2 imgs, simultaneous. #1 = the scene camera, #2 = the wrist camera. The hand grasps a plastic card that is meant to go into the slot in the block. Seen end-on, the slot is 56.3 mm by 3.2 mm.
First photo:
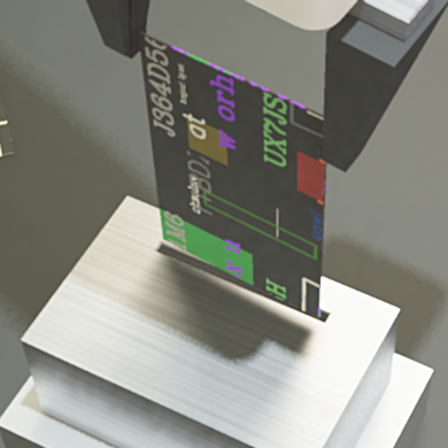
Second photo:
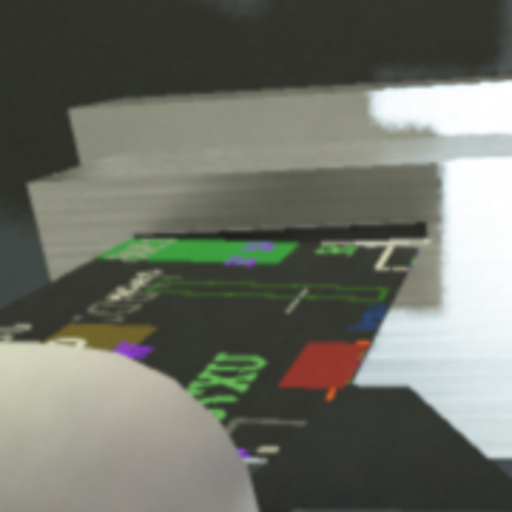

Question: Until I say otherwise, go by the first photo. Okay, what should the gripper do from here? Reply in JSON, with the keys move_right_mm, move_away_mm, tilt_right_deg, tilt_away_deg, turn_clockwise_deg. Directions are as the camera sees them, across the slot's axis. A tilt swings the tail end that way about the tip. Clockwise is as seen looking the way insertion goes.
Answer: {"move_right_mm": 0.4, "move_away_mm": 0.6, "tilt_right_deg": 0, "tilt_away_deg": 0, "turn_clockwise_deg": -4}
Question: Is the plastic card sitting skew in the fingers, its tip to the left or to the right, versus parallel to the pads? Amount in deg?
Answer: 4° right
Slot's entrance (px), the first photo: [241, 281]
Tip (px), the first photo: [240, 277]
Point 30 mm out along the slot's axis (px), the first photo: [238, 219]
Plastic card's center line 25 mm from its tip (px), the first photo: [237, 226]
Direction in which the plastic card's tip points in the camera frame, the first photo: [-0.01, 0.57, 0.82]
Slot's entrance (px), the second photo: [277, 237]
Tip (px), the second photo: [273, 244]
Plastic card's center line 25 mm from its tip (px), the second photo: [232, 280]
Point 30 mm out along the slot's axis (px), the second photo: [226, 280]
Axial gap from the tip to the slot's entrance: 2.8 mm
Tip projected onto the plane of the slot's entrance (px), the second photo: [277, 241]
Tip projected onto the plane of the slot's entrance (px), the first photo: [240, 282]
